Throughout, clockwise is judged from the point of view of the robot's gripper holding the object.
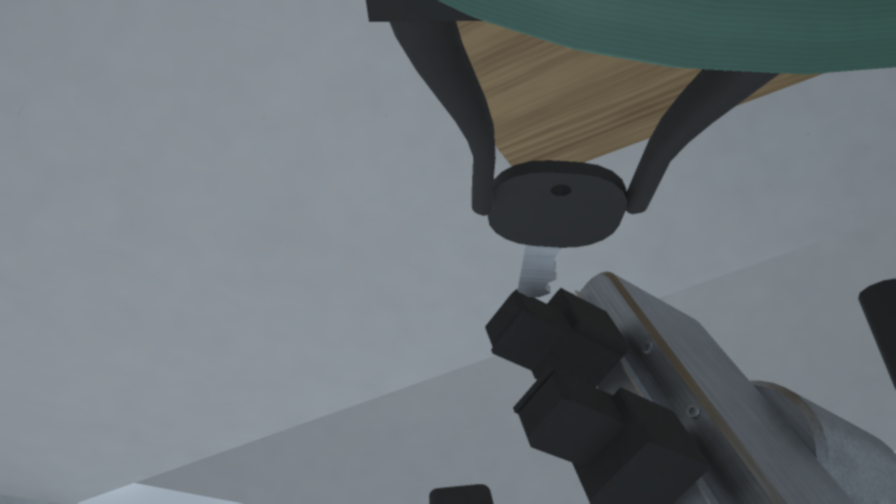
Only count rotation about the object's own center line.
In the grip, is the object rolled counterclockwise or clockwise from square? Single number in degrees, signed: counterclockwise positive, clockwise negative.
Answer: -5

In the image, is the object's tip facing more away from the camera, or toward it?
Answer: Away
